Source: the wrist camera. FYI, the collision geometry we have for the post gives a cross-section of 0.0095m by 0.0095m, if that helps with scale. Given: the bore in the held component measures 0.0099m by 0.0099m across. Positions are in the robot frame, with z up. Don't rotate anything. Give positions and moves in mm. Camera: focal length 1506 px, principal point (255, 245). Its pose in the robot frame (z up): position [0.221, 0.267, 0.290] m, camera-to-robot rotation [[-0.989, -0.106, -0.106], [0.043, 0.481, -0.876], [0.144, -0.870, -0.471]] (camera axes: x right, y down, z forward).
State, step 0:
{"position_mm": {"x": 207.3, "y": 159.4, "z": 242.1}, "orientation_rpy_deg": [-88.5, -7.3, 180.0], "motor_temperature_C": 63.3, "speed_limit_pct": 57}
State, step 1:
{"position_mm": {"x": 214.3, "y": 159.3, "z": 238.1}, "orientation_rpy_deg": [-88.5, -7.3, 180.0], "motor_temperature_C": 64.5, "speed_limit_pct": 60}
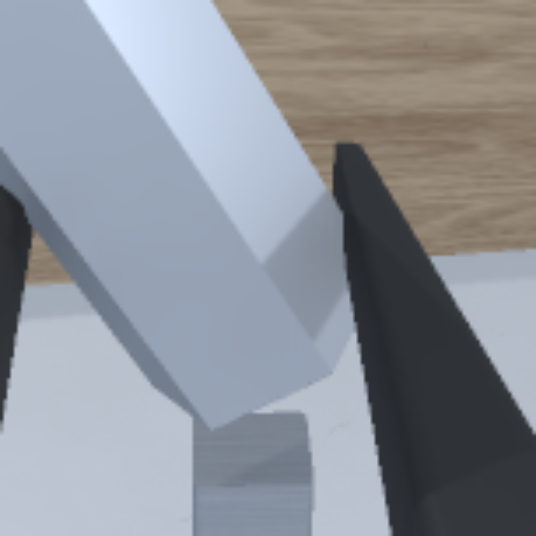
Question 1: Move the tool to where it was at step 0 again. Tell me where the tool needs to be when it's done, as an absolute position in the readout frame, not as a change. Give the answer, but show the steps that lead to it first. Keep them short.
Now at {"x": 214.3, "y": 159.3, "z": 238.1}
Move by {"x": -7.0, "y": 0.1, "z": 4.0}
x: 214.3 - 7.0 = 207.3
y: 159.3 + 0.1 = 159.4
z: 238.1 + 4.0 = 242.1
Answer: {"x": 207.3, "y": 159.4, "z": 242.1}
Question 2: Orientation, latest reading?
[-88.5, -7.3, 180.0]
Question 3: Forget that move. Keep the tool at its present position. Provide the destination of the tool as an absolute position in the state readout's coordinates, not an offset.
{"x": 214.3, "y": 159.3, "z": 238.1}
